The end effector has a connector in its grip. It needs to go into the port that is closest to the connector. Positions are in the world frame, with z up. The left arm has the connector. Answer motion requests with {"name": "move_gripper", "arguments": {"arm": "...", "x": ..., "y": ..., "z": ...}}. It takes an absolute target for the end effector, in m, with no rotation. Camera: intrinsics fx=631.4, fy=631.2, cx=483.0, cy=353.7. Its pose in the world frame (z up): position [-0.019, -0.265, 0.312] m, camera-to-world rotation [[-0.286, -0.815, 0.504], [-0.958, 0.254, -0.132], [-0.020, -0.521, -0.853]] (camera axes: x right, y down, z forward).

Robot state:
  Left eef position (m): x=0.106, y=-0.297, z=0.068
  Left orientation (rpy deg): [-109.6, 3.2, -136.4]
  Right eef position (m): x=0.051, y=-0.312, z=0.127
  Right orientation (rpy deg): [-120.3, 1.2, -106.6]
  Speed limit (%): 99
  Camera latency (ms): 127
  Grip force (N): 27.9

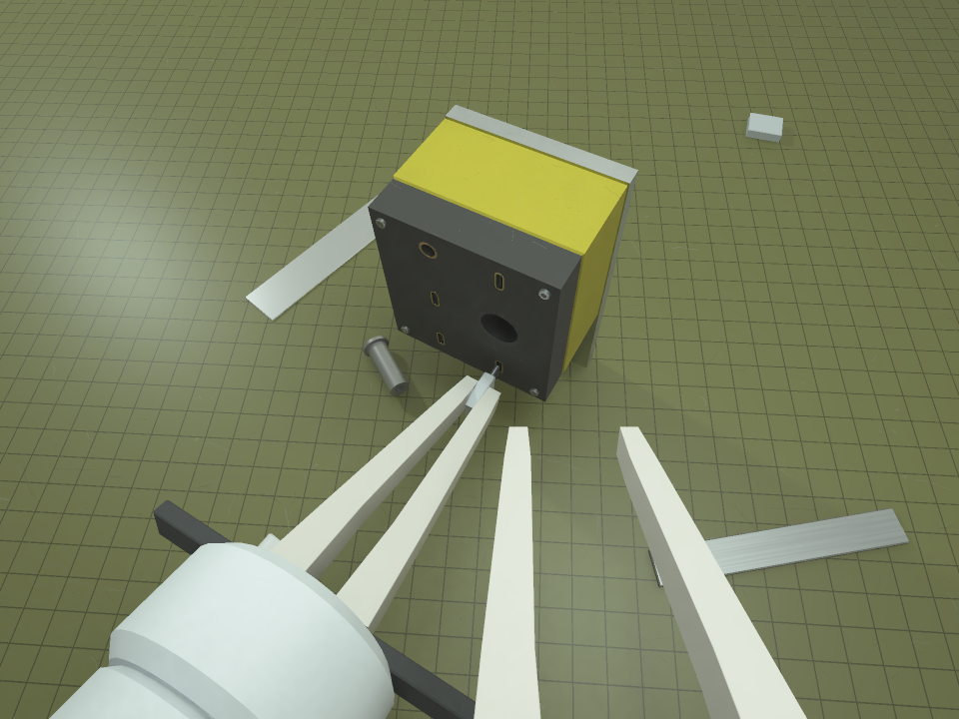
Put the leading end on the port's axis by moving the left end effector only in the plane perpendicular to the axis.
{"name": "move_gripper", "arguments": {"arm": "left", "x": 0.106, "y": -0.297, "z": 0.068}}
